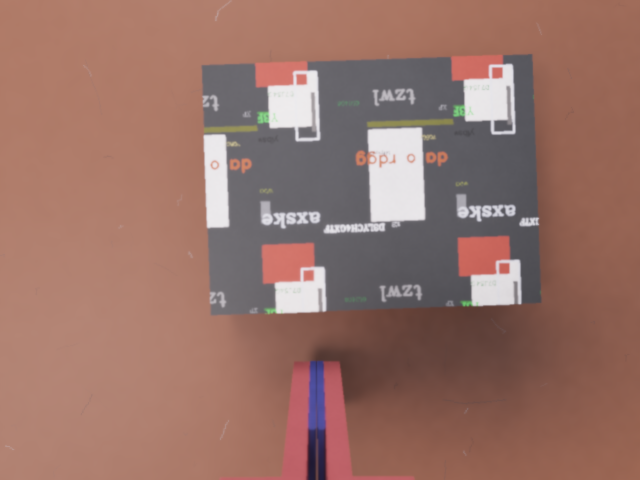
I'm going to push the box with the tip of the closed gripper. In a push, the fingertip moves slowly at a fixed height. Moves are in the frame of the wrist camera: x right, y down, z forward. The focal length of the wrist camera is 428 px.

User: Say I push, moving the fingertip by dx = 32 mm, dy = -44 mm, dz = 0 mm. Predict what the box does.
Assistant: It slides, and turns counterclockwise by about 15° (seen from above).
